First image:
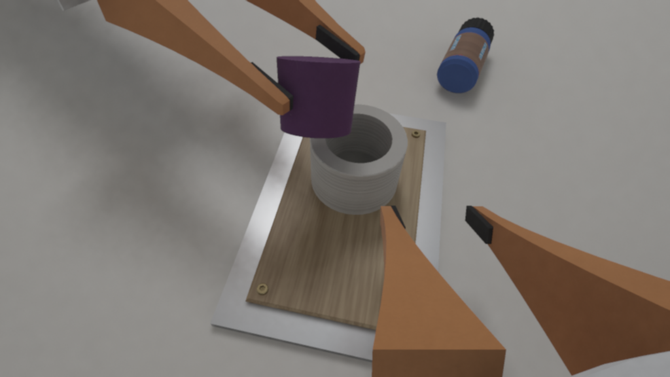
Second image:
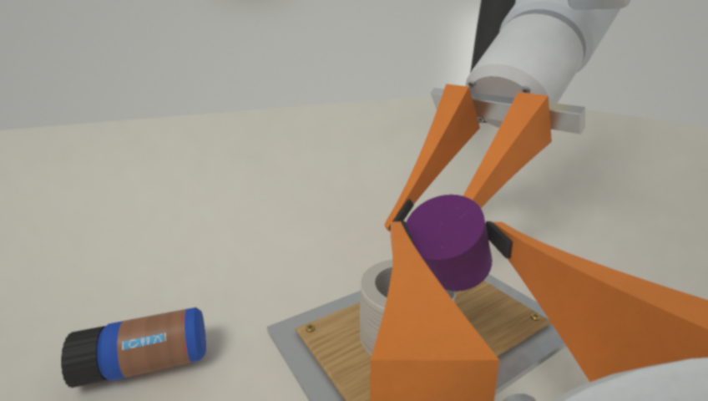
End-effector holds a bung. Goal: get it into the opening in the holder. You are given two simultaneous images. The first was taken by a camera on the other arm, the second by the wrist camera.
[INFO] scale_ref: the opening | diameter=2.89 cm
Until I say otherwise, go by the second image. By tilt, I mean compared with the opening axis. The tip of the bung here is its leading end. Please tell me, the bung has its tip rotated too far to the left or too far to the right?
Too far to the right.
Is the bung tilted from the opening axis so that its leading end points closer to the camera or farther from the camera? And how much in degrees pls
Farther, 28 deg
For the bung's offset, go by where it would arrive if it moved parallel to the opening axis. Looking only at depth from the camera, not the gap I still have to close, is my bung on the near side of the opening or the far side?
It's on the near side.
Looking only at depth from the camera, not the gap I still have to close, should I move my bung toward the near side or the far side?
Toward the far side.
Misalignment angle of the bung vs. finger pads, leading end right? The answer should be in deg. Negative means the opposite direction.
+24
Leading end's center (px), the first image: (315, 129)
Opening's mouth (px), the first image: (358, 137)
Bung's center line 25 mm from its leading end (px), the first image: (318, 61)
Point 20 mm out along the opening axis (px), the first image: (362, 101)
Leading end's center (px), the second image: (458, 262)
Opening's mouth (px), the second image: (407, 283)
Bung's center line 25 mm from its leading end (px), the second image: (443, 226)
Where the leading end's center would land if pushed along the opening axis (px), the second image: (454, 291)
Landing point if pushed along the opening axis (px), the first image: (316, 154)
